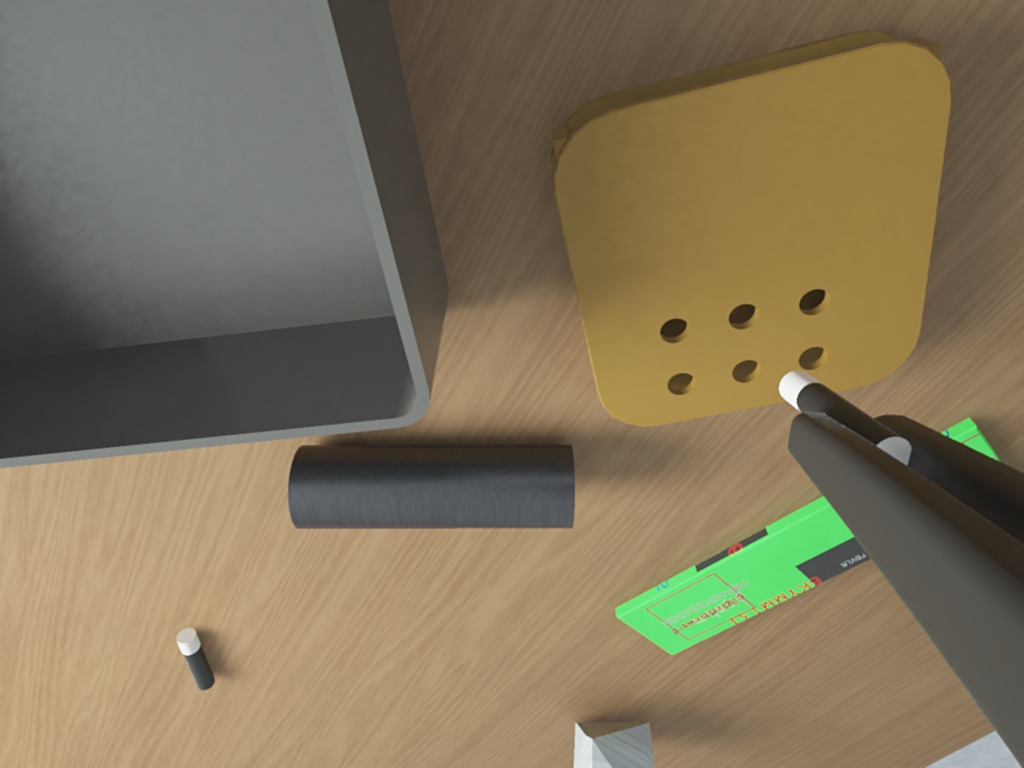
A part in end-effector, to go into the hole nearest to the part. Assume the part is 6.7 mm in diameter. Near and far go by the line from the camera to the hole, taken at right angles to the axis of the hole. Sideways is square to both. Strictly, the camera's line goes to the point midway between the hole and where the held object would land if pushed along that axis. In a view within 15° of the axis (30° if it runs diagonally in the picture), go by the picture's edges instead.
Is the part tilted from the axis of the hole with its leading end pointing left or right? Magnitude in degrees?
Left, 12°
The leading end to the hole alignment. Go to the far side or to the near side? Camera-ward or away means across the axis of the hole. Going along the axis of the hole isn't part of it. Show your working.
Leading end at [795, 385], hole at [743, 316]
Gap along the axis ≈ 27.0 mm
Pushed straight in, it lands at [756, 319]
Its miss has a component of 8.1 px to the far side
Scale that way ≈ 3.44 px/mm
Offset = 8.1 / 3.44 = 2.4 mm
=> Near side
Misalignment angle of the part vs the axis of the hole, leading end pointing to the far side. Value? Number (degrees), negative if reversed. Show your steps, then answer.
Leading end at [795, 385]
20 mm back along its center line: [847, 424]
If it were straight, that would be at [834, 451]
The difference has a component of 15.8 px to the near side
At about 3.97 px/mm, that's 15.8 / 3.97 = 4.0 mm
Its tail end leans asin(4.0 / 20) = 12° that way, so its leading end points to the far side
=> 12
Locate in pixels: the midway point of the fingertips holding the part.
[844, 433]
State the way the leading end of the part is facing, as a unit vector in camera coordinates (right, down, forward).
[-0.06, -0.33, 0.94]
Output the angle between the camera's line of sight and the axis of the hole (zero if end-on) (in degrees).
35°
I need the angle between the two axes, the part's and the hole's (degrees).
17°
